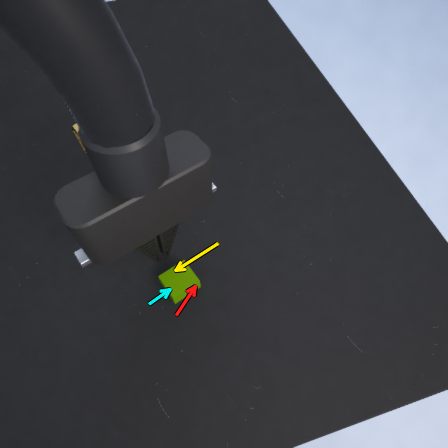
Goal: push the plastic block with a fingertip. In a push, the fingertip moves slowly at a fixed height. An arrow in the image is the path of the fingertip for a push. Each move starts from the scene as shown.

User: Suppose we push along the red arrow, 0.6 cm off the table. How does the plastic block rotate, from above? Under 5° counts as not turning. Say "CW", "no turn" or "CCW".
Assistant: CCW

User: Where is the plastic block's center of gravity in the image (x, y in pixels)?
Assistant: [179, 281]

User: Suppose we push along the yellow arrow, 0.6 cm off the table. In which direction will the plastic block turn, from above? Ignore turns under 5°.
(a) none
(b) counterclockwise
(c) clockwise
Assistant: b
